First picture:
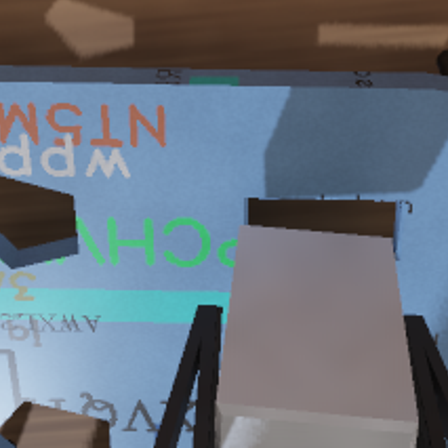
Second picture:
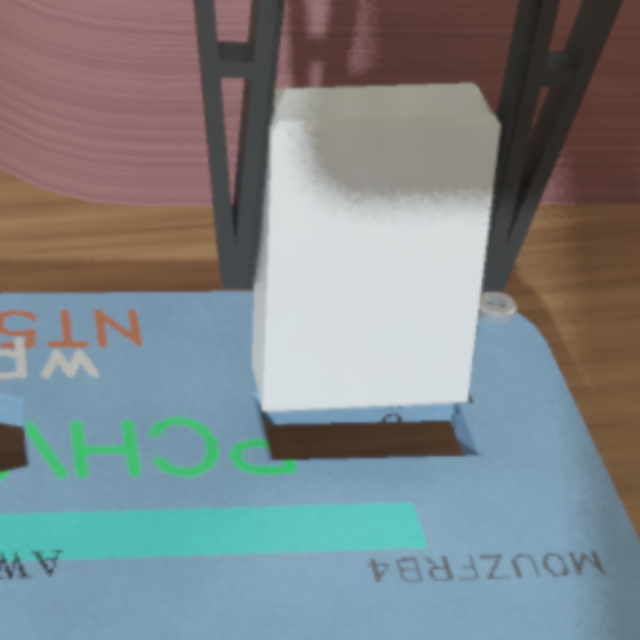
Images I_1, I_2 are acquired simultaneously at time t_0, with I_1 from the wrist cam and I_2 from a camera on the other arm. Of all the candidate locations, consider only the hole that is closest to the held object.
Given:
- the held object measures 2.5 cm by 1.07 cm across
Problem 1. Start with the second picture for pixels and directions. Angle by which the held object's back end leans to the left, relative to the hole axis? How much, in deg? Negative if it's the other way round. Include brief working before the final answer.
Leading end at (357, 388)
30 mm back along its center line: (374, 162)
If it were straight, that would be at (395, 176)
The difference has a component of 23.9 px to the left
At about 8.92 px/mm, that's 23.9 / 8.92 = 2.7 mm
Its back end leans asin(2.7 / 30) = 5° that way, so its leading end points to the right
=> 5
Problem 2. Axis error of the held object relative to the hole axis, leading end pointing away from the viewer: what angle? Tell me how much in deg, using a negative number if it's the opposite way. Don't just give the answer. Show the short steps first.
If it were straight, the held object would be seen about 53° from end-on
It's seen about 58° from end-on
Its back end leans 58 - 53 = 5° away from the viewer, so its leading end points toward the viewer
=> -5
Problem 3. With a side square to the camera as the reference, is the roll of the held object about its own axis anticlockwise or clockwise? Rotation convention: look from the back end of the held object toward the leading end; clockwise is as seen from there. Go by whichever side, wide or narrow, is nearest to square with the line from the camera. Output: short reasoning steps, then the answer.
Across its leading end, its midline runs from (264, 392) to (449, 384)
Square to the camera, that would run from (263, 382) to (451, 394)
So it's rolled about 12° anticlockwise
=> anticlockwise
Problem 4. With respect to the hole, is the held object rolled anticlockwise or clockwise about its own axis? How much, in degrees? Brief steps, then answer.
Across its leading end, its midline runs from (264, 392) to (449, 384)
Matched to the hole, that would run from (264, 394) to (448, 382)
So it's rolled about 2° clockwise
=> 2° clockwise
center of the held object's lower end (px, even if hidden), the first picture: (312, 255)
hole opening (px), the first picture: (323, 229)
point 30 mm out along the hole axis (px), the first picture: (338, 384)
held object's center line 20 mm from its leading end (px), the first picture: (313, 346)
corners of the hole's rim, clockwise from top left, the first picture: (248, 200), (403, 203), (396, 257), (247, 254)
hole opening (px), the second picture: (367, 423)
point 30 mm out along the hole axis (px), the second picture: (406, 220)
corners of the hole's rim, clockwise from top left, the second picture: (257, 395), (457, 392), (480, 452), (272, 457)
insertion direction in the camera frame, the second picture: [-0.08, 0.74, 0.67]
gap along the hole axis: 5.8 mm
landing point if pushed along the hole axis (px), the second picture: (350, 424)
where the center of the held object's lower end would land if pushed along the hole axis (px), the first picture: (310, 229)
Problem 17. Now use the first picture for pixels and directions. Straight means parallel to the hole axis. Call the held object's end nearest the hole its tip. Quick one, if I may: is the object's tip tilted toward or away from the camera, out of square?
Away
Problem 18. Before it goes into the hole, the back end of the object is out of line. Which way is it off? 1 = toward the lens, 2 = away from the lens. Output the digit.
1
